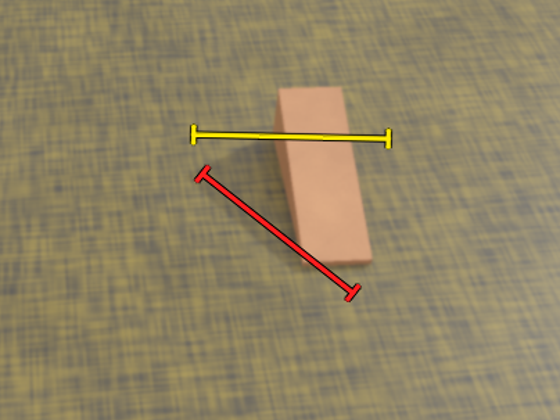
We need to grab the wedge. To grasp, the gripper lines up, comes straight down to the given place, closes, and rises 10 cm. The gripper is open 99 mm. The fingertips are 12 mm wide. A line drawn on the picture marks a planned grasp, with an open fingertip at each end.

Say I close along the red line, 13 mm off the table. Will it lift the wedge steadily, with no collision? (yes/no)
no
